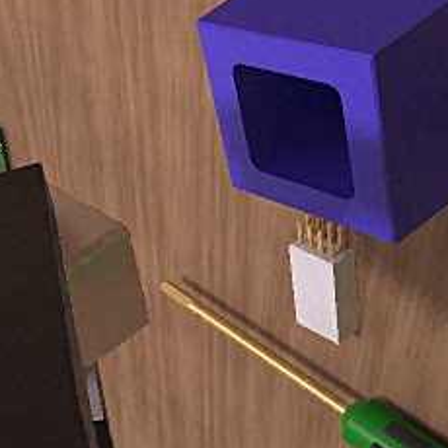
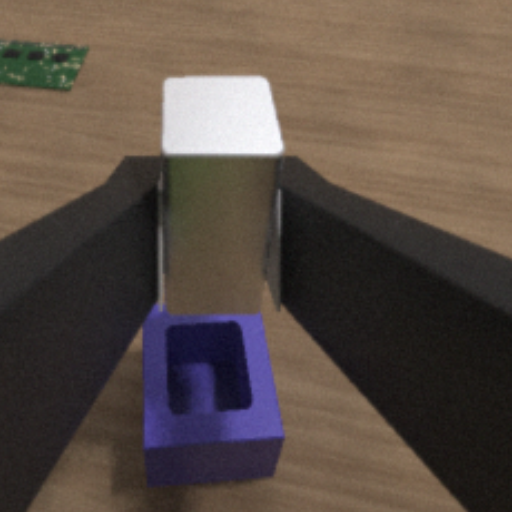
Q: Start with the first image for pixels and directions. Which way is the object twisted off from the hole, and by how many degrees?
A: Clockwise, 4°
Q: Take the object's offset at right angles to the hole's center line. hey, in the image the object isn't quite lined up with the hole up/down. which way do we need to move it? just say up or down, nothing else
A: down
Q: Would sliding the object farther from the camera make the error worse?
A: Yes
